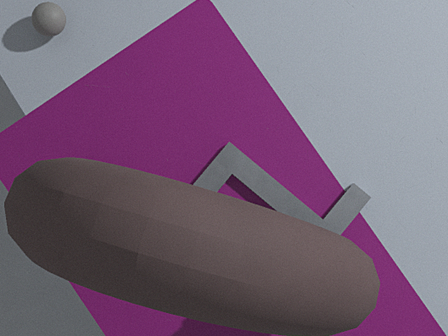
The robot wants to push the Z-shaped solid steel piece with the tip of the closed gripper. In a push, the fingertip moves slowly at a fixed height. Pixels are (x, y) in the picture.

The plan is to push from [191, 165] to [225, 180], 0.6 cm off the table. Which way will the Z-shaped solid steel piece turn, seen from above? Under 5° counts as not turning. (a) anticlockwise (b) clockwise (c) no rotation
c
